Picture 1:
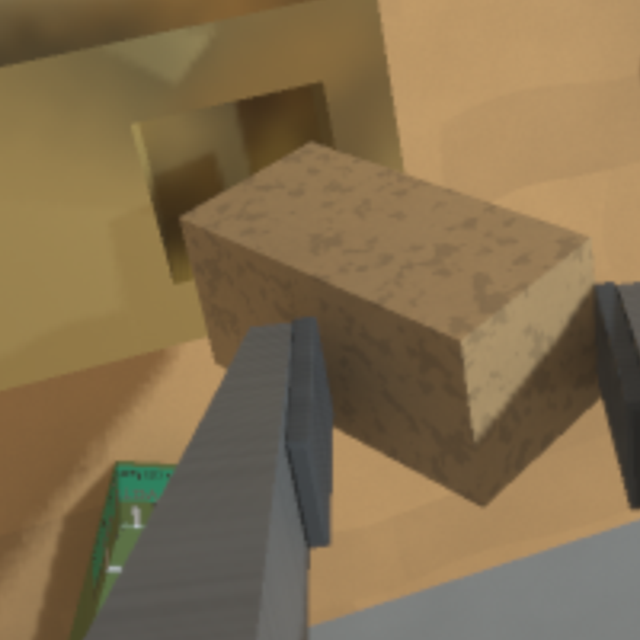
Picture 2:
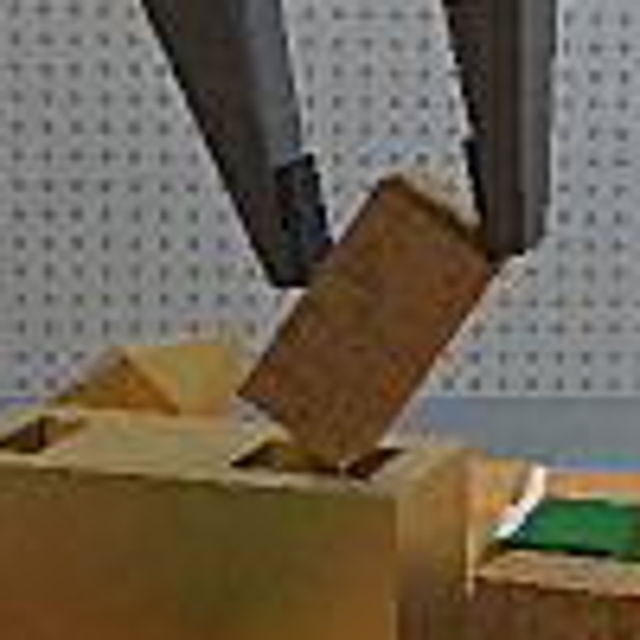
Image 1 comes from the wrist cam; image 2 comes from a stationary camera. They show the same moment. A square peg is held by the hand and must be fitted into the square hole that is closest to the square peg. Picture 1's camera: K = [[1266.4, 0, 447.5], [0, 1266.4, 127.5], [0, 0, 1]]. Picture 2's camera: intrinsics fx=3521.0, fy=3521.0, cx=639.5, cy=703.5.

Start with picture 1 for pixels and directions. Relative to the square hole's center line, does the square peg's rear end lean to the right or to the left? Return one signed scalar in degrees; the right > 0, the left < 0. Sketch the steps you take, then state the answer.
Tip at (263, 251)
30 mm back along its center line: (441, 328)
If it were straight, that would be at (304, 400)
The difference has a component of 153.7 px to the right
At about 9.34 px/mm, that's 153.7 / 9.34 = 16.5 mm
Its rear end leans asin(16.5 / 30) = 33° that way, so its tip points to the left
So: +33

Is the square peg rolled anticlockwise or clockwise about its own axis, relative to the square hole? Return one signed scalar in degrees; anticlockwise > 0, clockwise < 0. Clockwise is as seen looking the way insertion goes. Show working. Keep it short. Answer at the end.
Across its tip, its midline runs from (197, 292) to (324, 213)
Matched to the square hole, that would run from (197, 294) to (324, 212)
So it's rolled about 1° clockwise
So: -1

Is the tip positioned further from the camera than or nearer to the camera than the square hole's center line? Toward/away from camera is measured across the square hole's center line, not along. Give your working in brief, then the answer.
Picture 1: tip at (263, 251), square hole at (246, 185)
Picture 2: tip at (307, 420), square hole at (317, 458)
Let g be the gap along the axis, d the offset away from picture 1's camera, and s the offset to the right in picture 1
s ≈ -0.2 mm
In picture 1 it looks 8.6 mm out along the axis: 0.49 g + 0.87 d = 8.6
In picture 2 it looks 6.2 mm out along the axis: 0.97 g - 0.22 d - 0.06 s = 6.2
Solving: g = 7.6 mm, d = 5.6 mm
So: further
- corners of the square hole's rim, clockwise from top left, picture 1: (130, 124), (323, 80), (352, 240), (173, 284)
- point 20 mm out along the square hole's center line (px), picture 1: (269, 268)
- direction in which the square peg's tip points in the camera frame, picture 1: [-0.75, -0.22, 0.63]
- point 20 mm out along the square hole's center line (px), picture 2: (317, 341)
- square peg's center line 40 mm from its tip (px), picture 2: (438, 229)
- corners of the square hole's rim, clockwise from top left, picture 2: (225, 468), (271, 437), (405, 448), (364, 479)
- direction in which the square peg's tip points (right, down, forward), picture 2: [-0.57, 0.75, 0.34]
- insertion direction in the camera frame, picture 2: [-0.03, 0.96, 0.29]
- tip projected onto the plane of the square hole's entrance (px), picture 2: (307, 465)
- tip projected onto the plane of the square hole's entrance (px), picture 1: (255, 220)
